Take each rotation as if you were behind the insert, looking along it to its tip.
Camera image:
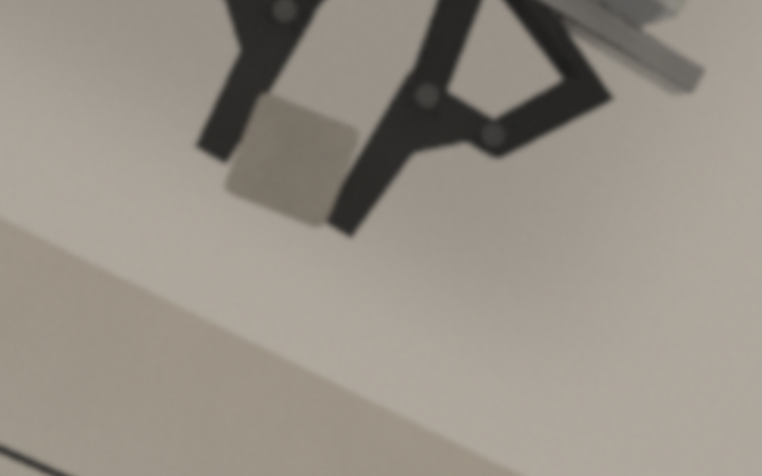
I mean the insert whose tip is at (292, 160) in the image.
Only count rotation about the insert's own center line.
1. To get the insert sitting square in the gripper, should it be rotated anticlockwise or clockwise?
Anticlockwise
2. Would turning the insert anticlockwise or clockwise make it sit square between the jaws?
Anticlockwise
